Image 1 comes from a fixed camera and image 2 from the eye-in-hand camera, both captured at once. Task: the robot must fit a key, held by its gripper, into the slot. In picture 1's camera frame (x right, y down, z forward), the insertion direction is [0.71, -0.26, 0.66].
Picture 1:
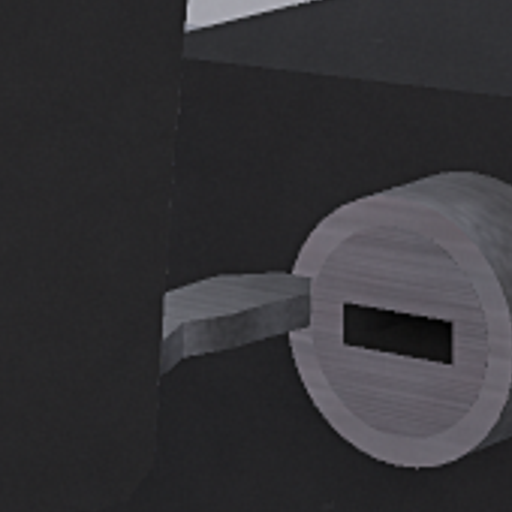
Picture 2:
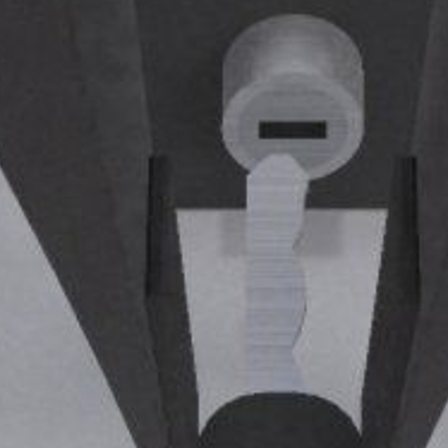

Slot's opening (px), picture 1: [397, 333]
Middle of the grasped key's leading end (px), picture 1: [296, 291]
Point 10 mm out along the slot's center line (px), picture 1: [298, 369]
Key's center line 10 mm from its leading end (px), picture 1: [191, 327]
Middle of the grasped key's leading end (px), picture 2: [279, 161]
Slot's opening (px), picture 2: [292, 130]
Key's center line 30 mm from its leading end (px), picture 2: [279, 390]
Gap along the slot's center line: 8.1 mm
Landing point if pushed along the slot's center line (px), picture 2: [279, 102]
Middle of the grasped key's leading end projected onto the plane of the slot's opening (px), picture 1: [376, 264]

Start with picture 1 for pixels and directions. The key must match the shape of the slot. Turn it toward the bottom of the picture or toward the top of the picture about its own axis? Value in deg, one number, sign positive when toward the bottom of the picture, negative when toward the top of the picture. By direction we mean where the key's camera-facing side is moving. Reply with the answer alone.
0
